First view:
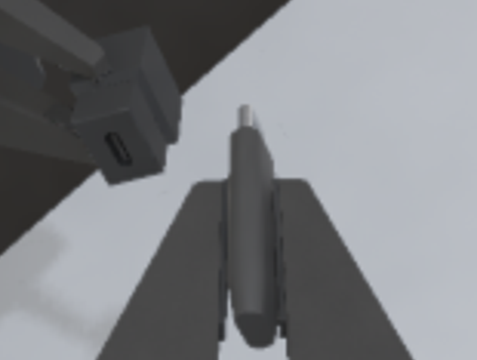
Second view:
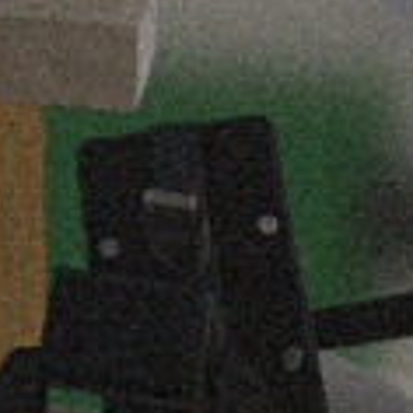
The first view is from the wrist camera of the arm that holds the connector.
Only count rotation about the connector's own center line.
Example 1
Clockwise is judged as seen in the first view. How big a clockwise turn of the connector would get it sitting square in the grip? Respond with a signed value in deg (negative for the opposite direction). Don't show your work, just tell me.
19

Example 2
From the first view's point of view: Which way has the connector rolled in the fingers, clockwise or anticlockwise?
Anticlockwise

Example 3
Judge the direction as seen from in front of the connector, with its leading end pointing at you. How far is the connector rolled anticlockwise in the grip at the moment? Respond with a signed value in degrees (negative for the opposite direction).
-19
